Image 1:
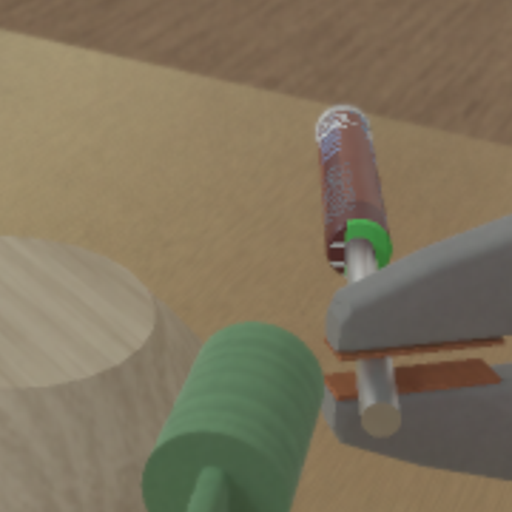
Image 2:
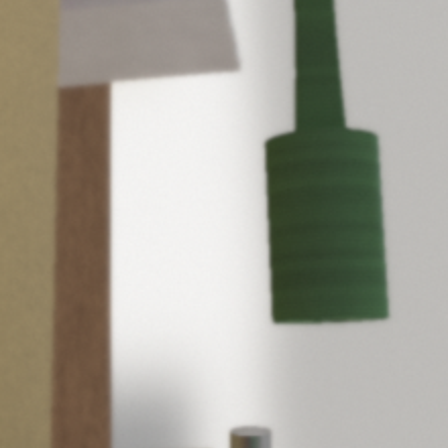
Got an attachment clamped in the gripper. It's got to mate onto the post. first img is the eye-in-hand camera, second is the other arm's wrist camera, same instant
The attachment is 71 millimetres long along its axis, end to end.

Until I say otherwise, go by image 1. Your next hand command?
Tilt the attachment's tail end 10 degrees to the right, pivoting on its leading end. Shift the attachment 14.7 mm to the right and 12.2 mm away from the viewer. Then guide it straight on.
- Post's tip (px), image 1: [381, 419]
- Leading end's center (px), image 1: [259, 379]
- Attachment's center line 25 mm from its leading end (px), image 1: [214, 497]
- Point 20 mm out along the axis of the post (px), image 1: [392, 506]
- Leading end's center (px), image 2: [330, 321]
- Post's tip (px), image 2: [250, 430]
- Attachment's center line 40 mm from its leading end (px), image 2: [315, 35]
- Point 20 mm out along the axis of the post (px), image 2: [250, 262]
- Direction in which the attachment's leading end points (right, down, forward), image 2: [0.04, 0.99, -0.15]
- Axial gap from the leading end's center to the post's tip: 10.9 mm
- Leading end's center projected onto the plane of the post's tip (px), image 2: [330, 402]
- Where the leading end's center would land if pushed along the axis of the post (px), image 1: [261, 338]
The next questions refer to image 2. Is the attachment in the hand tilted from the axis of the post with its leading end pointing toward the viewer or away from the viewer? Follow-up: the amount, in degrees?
Toward, 10 degrees
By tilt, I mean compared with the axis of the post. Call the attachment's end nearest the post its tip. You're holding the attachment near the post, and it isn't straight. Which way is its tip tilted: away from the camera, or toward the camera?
toward
